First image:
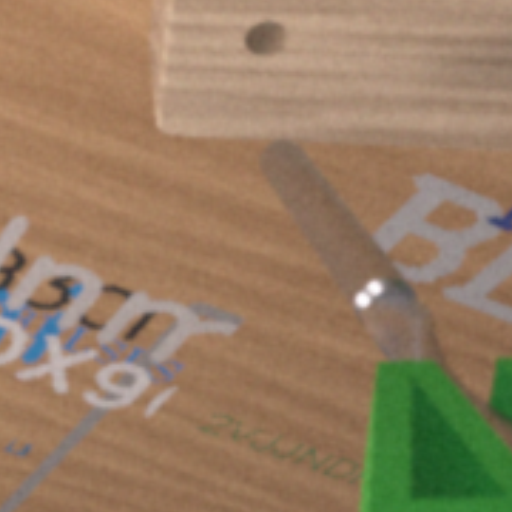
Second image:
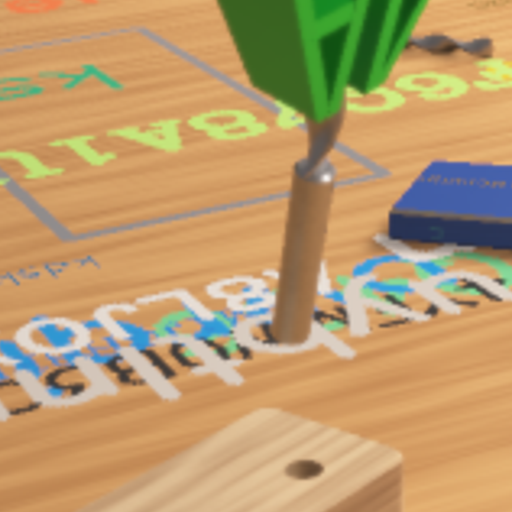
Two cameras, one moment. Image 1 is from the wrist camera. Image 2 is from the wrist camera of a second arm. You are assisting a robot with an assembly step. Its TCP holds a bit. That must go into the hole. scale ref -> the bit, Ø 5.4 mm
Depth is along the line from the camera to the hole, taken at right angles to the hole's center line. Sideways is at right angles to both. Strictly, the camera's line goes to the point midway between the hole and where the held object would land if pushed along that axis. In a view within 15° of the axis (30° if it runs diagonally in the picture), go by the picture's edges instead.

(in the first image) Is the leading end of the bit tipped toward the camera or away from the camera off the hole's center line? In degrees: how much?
14° away
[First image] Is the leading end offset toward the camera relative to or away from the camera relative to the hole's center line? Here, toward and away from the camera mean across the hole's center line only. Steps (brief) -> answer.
The first image: leading end at (280, 158), hole at (266, 39)
The second image: leading end at (290, 335), hole at (303, 469)
Let g be the gap along the axis, d the offset away from the first image's camera, and s the offset to the right in the first image
s ≈ -2.1 mm
In the first image it looks 13.6 mm out along the axis: 0.62 g + 0.79 d + 0.01 s = 13.6
In the second image it looks 18.2 mm out along the axis: 0.88 g + 0.17 d - 0.44 s = 18.2
Solving: g = 19.2 mm, d = 2.2 mm
Answer: away
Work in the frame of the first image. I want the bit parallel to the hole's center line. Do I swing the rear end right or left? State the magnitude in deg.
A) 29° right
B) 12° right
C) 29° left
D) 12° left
D
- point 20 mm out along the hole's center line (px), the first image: (296, 145)
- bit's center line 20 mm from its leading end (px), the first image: (353, 258)
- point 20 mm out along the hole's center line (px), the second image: (300, 338)
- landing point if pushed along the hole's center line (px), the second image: (294, 460)
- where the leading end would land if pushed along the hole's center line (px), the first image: (254, 55)
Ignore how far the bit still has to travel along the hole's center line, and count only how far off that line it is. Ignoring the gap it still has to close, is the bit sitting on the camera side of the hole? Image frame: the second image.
No
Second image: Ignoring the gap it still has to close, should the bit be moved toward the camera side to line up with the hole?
Yes
